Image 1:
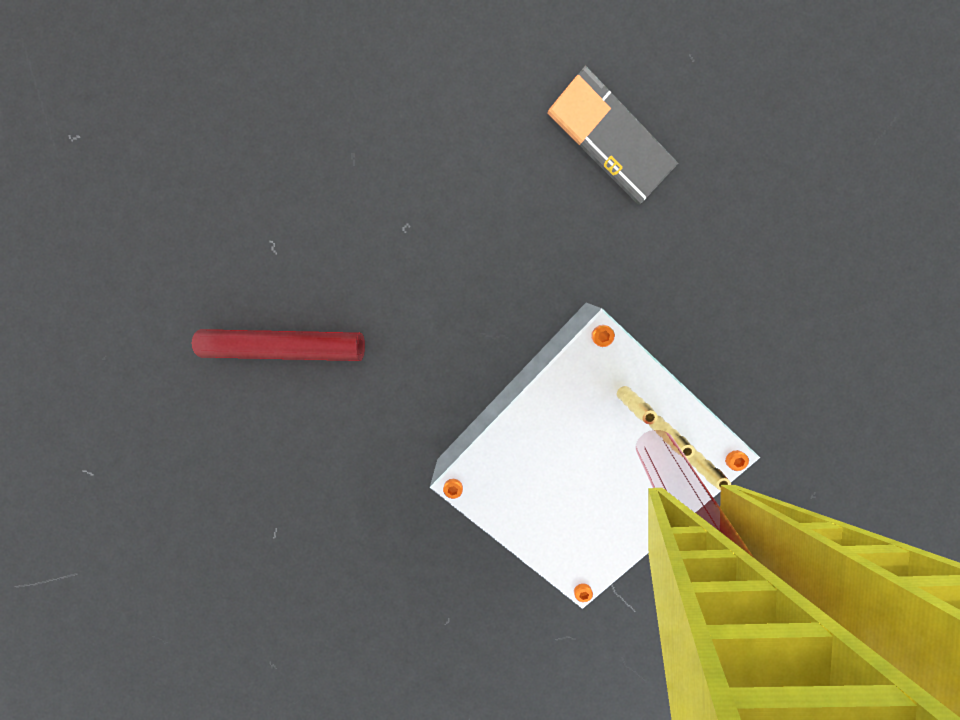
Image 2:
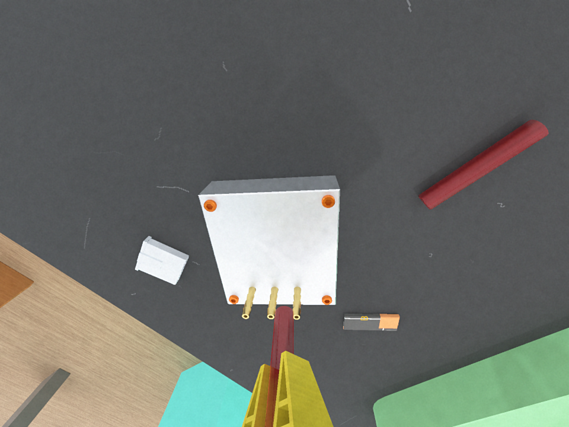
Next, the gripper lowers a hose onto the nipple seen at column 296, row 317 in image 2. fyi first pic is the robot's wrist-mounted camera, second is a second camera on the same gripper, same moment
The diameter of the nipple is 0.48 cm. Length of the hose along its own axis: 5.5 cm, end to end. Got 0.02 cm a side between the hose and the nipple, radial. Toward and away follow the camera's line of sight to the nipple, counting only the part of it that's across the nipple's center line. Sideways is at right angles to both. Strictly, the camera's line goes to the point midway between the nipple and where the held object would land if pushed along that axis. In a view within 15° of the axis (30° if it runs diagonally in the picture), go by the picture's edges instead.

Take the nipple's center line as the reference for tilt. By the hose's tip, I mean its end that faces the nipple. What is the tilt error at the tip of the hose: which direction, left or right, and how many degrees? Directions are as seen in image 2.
Left, 2°

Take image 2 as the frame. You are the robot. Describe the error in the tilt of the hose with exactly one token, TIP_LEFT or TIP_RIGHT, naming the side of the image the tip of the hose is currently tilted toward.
TIP_LEFT

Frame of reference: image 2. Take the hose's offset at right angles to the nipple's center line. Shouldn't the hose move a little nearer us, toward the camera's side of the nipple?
No

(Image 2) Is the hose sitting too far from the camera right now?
No

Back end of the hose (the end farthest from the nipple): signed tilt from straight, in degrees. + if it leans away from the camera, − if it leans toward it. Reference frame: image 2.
-7°

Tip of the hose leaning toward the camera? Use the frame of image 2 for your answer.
No
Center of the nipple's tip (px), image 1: [650, 417]
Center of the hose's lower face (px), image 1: [655, 446]
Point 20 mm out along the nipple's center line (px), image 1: [688, 454]
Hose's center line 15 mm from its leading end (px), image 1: [673, 480]
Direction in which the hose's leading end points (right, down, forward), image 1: [0.15, -0.28, 0.95]
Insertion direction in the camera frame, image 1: [0.03, -0.23, 0.97]
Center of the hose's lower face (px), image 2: [284, 312]
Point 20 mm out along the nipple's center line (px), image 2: [295, 354]
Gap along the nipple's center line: 0.09 cm
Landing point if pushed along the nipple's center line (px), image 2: [284, 311]
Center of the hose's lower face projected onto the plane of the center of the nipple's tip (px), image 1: [653, 444]
